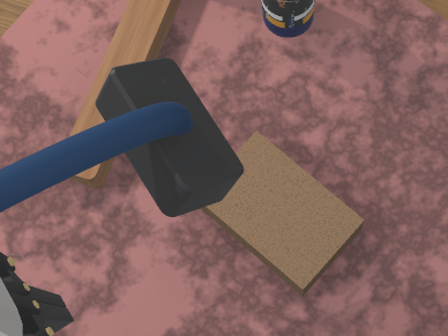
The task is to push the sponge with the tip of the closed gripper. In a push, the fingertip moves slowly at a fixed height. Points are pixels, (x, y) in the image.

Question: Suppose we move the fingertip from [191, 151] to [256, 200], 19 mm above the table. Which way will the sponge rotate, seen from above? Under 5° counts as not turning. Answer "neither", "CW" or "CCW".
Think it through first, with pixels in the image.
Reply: In the image, it goes mostly right.
The center of mass is at [279, 213].
The push's line passes through the center of mass.
Pushing right, through the center of mass, slides it with almost no turn.
Answer: neither
